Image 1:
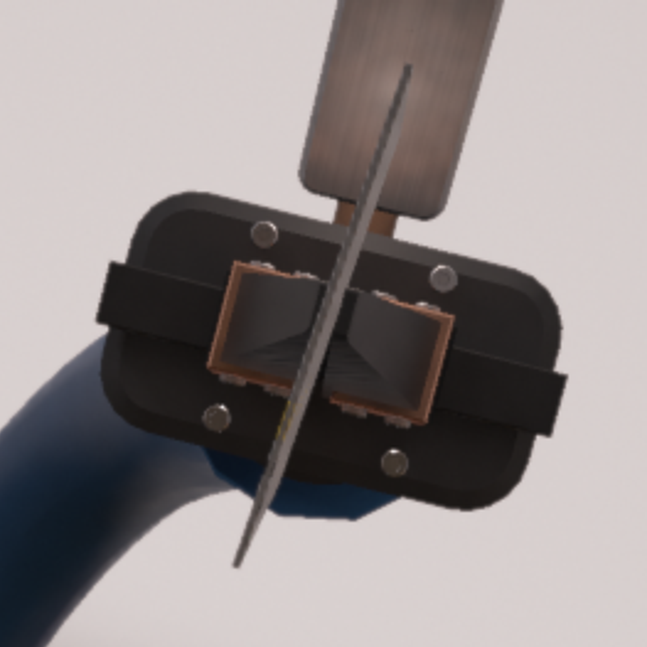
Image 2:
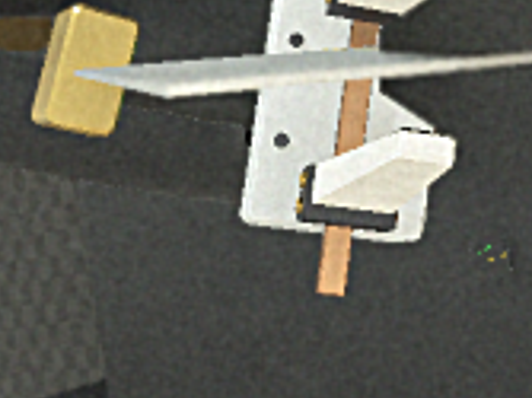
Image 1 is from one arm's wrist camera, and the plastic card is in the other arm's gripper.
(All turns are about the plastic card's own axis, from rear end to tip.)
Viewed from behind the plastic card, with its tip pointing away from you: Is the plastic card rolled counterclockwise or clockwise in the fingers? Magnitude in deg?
5° counterclockwise

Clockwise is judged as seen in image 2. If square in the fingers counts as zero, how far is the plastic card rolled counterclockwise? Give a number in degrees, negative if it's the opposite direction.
5

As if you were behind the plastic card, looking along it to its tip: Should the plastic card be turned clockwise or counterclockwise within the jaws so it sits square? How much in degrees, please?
5° clockwise

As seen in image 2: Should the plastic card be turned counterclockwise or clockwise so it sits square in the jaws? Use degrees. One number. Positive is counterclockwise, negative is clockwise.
-5
